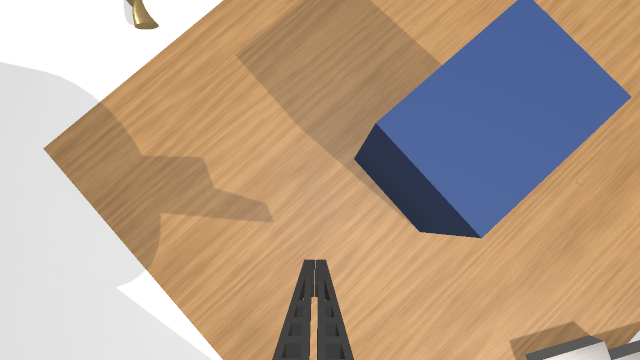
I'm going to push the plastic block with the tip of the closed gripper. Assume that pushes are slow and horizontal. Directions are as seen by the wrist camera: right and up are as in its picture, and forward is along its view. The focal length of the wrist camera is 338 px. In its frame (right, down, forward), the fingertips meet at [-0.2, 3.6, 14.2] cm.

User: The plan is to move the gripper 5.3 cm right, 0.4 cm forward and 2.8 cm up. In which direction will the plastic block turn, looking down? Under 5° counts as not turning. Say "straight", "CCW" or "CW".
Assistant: CCW
